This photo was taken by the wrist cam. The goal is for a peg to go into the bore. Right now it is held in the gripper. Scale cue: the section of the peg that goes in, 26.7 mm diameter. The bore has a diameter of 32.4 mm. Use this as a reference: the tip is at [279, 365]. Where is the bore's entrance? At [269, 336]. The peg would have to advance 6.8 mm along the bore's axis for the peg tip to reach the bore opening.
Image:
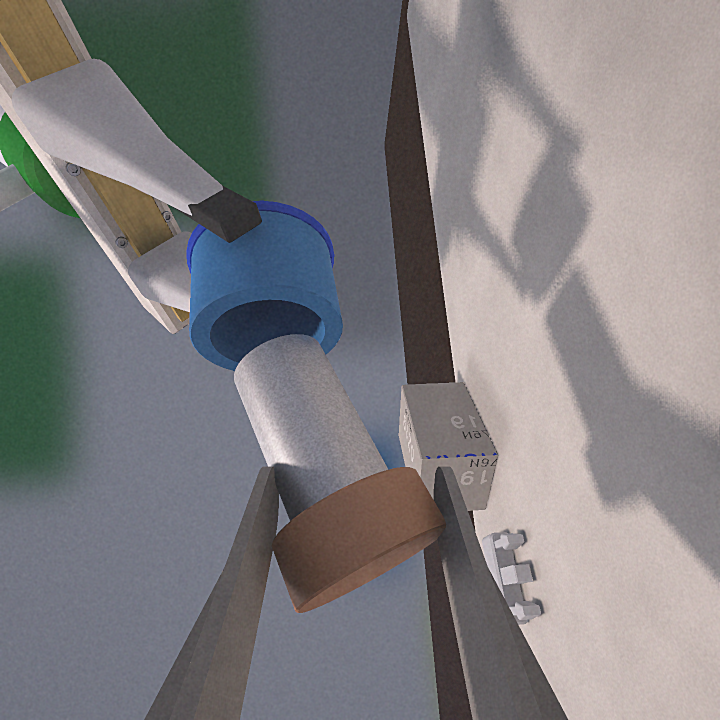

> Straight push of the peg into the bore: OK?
Not yet. Tilt the peg's tail end 16.5 degrees left and 2.8 degrees away from the camera, pivoting on its tip. Move the peg 2.1 mm left and 5.4 mm towards the camera. Then slide it straight in.
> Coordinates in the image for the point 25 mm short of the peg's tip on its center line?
[313, 438]
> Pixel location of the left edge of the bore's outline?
[210, 340]
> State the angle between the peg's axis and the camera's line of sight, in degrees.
57.5
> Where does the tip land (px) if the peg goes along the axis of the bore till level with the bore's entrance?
[277, 346]
